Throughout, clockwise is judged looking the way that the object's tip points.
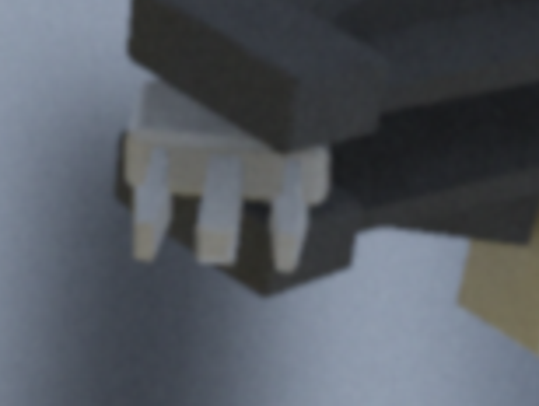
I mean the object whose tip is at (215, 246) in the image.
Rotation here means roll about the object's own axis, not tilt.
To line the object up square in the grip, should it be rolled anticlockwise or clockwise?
Anticlockwise
